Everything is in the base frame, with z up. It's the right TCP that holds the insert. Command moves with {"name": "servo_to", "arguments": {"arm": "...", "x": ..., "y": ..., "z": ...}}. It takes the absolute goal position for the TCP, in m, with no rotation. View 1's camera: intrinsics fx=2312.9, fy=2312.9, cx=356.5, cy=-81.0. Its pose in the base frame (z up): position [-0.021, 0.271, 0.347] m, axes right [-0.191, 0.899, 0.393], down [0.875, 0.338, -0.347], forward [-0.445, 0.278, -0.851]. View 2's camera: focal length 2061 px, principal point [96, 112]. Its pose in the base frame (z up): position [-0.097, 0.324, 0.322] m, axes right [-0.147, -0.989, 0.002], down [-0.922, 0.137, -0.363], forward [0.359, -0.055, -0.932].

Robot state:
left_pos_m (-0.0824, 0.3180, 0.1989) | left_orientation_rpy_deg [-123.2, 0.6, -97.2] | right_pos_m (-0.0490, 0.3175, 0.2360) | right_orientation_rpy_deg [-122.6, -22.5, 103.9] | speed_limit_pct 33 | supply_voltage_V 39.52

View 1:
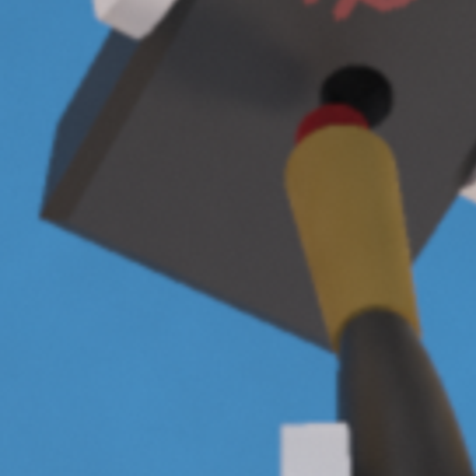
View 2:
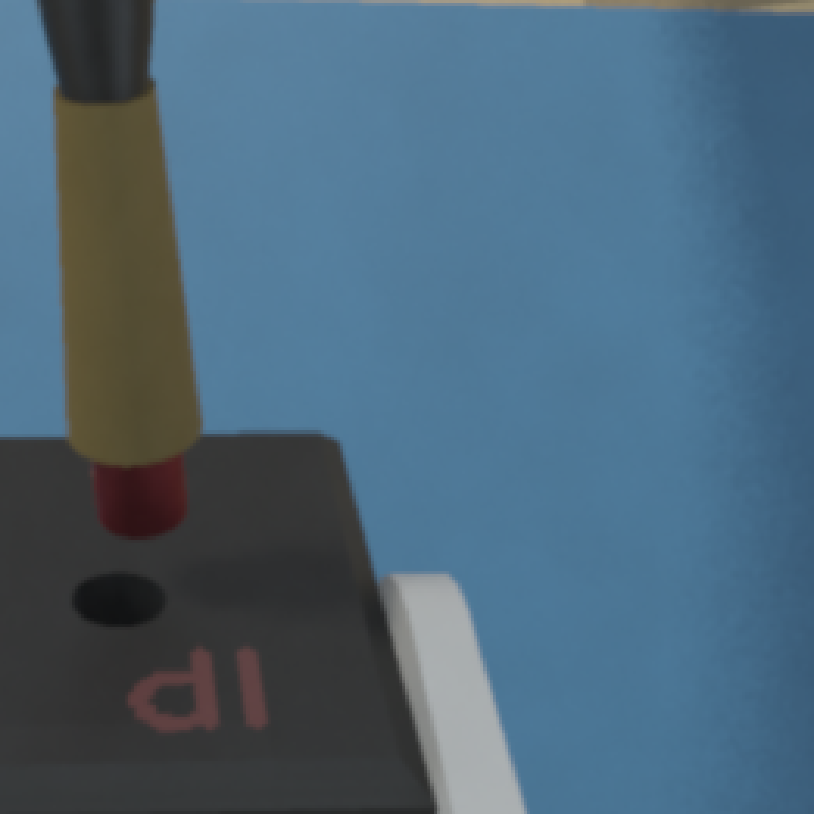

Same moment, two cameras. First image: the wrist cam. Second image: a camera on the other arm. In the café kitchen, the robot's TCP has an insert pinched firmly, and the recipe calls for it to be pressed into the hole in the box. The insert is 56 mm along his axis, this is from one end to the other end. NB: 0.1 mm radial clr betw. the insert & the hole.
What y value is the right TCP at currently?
0.3175 m
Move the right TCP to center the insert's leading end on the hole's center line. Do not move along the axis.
{"name": "servo_to", "arguments": {"arm": "right", "x": -0.0497, "y": 0.3189, "z": 0.2370}}
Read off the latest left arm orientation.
[-123.2, 0.6, -97.2]
